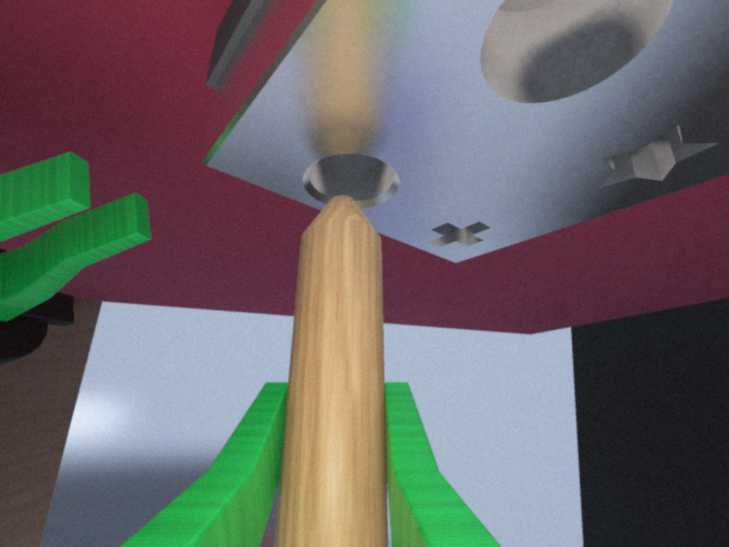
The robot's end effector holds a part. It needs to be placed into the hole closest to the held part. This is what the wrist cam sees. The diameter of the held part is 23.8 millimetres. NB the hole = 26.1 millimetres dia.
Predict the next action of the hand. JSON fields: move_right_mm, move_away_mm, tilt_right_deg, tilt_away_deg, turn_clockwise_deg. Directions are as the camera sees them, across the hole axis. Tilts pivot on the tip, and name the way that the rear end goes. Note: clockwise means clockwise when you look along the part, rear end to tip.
{"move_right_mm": 2.6, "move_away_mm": -3.0, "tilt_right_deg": 0, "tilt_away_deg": 6, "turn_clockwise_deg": 0}
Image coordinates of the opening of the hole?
(351, 184)
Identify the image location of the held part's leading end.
(342, 203)
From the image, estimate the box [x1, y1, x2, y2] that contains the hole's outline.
[309, 158, 393, 205]
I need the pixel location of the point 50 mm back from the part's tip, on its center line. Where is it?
(337, 364)
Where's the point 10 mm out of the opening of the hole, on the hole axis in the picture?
(351, 213)
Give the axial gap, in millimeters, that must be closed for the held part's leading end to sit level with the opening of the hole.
5.0 mm
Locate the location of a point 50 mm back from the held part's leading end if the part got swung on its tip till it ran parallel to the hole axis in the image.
(338, 367)
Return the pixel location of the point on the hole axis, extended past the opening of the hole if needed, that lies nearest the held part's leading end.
(351, 198)
